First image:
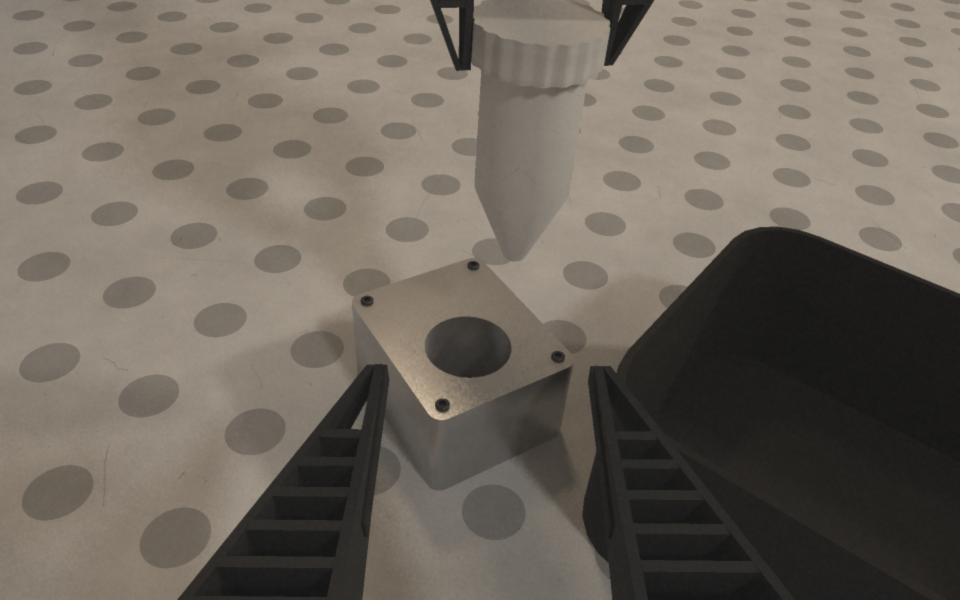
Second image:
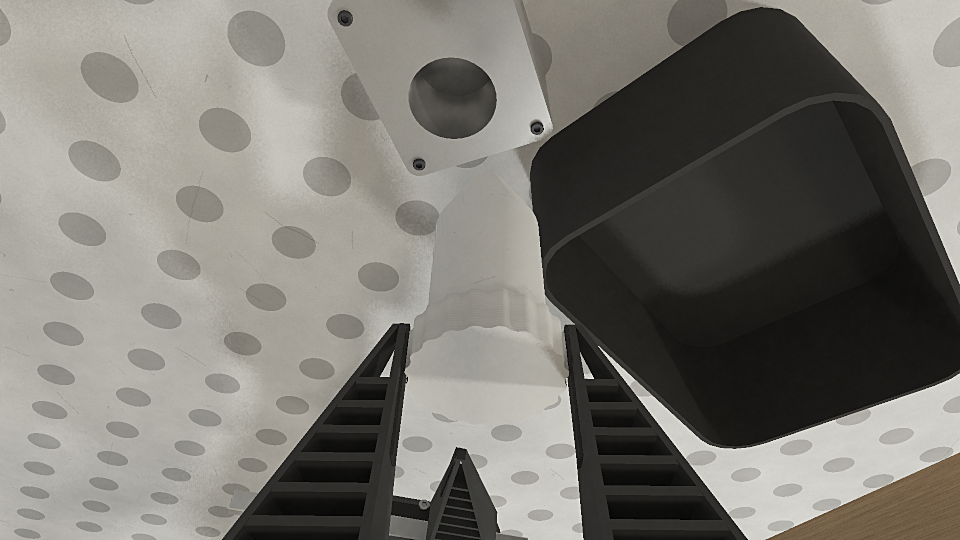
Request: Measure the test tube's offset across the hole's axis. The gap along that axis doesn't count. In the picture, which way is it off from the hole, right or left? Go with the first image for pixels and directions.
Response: right
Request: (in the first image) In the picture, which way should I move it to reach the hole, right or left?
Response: left
